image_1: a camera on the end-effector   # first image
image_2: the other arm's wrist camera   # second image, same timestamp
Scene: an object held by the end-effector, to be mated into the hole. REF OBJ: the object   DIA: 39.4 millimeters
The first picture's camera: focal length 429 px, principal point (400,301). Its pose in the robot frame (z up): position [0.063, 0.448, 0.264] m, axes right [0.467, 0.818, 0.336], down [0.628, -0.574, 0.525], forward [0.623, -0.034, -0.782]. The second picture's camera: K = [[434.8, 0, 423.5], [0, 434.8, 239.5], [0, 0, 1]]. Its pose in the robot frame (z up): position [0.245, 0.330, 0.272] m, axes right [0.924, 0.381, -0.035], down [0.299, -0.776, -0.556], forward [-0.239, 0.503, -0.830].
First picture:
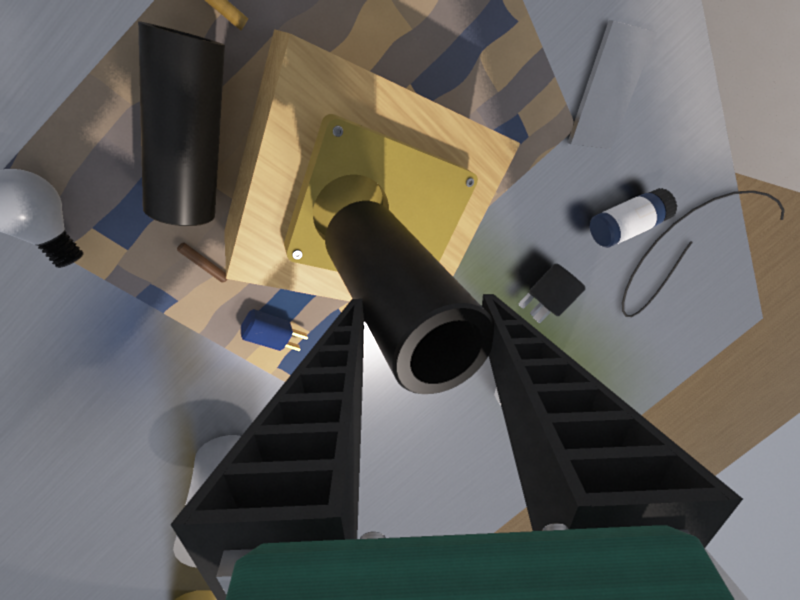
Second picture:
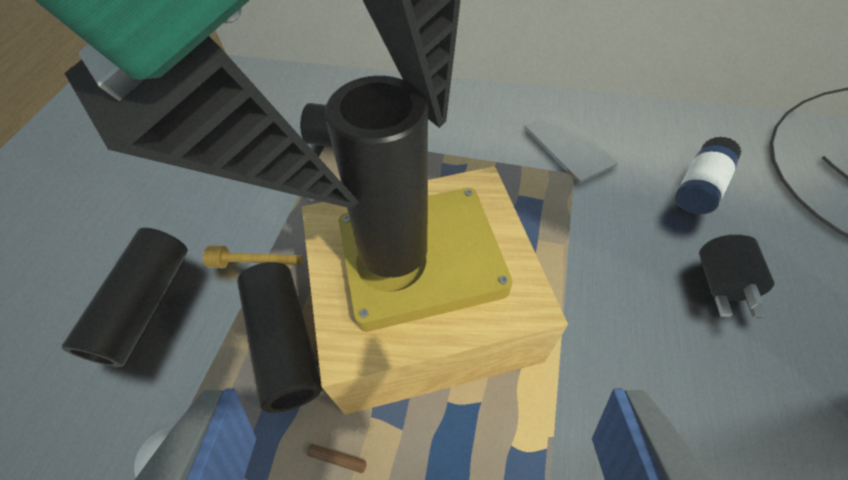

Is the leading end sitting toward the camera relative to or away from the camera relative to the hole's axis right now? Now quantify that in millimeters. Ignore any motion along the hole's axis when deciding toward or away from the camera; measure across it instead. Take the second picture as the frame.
toward, 4.5 mm
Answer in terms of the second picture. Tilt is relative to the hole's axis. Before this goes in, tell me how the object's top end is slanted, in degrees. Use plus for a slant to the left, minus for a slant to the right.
-2°
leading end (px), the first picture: (362,237)
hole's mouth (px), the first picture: (352,213)
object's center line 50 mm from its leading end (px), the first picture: (397,285)
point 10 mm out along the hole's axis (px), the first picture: (356,220)
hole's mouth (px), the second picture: (391,260)
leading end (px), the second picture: (392,247)
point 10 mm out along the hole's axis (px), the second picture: (389,251)
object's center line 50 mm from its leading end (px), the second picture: (385,188)
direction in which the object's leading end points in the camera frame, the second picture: [0.01, 0.57, 0.82]
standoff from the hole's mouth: 20.6 mm
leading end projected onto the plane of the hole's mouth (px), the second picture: (396,265)
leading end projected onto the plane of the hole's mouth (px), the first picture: (352,222)
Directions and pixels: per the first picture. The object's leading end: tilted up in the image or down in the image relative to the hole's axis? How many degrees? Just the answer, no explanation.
0°
